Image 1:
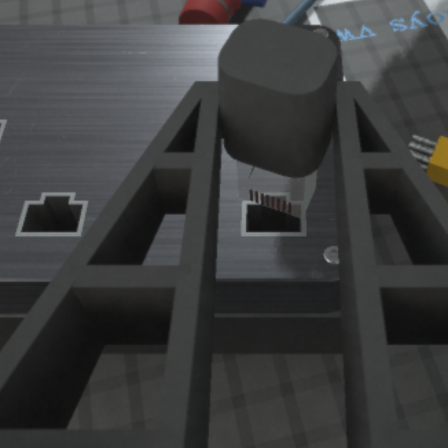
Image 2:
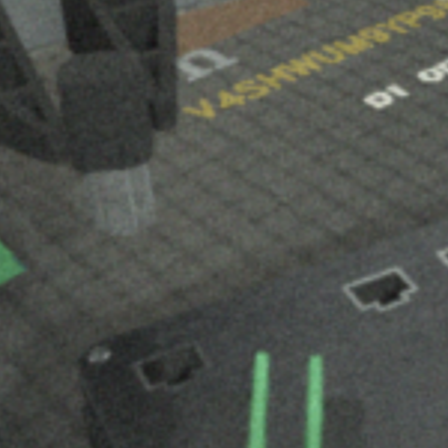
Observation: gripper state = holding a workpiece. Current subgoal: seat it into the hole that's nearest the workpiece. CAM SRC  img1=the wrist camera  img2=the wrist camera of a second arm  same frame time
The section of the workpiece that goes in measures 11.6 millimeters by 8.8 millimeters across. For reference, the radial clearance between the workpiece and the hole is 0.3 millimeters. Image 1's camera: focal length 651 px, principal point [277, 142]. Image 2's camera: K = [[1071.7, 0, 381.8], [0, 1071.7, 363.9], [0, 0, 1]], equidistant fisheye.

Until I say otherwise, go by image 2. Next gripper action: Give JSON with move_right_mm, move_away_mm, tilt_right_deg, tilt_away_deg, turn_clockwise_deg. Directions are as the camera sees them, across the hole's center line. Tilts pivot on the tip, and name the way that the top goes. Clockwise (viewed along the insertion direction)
{"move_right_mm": 3.9, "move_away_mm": -12.6, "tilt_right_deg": 0, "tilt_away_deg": -1, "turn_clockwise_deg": -22}
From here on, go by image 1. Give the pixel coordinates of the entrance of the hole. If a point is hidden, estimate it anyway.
[273, 218]
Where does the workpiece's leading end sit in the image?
[277, 193]
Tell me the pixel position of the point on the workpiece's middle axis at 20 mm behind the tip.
[277, 119]
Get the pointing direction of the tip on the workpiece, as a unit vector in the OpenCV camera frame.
[0.00, 0.61, 0.79]
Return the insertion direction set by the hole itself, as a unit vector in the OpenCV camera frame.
[0.00, 0.62, 0.78]
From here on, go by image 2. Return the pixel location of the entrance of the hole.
[171, 365]
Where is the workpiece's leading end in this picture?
[125, 218]
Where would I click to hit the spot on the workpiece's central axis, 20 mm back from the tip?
[109, 131]
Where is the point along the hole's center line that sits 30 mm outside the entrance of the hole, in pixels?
[151, 249]
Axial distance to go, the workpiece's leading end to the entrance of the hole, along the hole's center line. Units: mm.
29 mm
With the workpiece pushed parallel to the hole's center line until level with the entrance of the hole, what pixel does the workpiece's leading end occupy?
[146, 329]
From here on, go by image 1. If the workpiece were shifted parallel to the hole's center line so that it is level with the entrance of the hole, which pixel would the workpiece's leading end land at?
[277, 271]
